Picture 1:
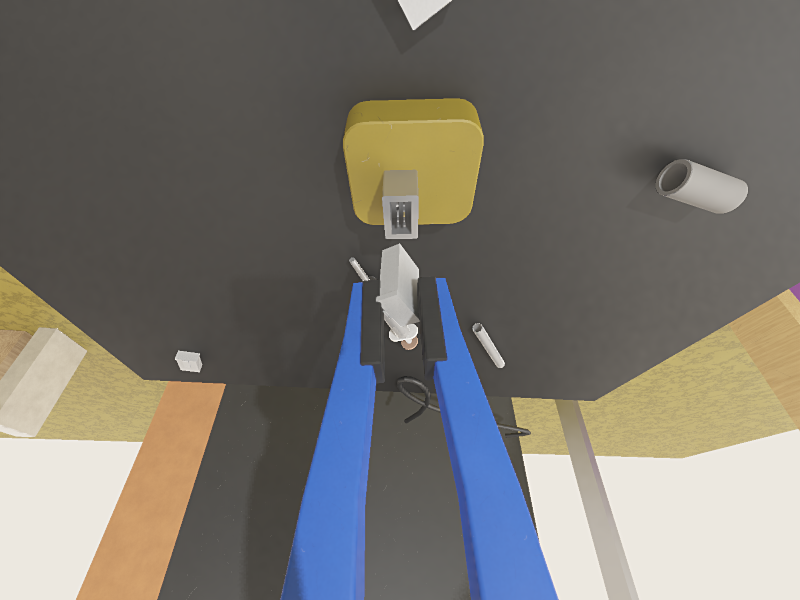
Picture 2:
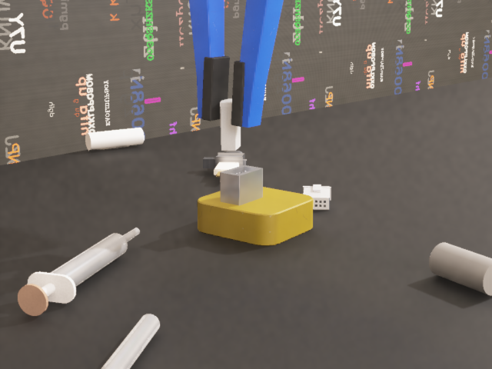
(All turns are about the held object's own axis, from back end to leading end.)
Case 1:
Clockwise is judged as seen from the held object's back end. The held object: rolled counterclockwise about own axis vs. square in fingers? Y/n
Yes
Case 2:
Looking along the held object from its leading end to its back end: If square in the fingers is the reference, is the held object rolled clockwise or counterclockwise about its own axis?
Clockwise
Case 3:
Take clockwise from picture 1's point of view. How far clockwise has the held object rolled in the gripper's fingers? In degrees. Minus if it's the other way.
-27.3
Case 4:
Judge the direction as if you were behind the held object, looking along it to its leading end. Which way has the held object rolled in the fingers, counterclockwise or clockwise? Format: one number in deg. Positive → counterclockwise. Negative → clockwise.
27.3
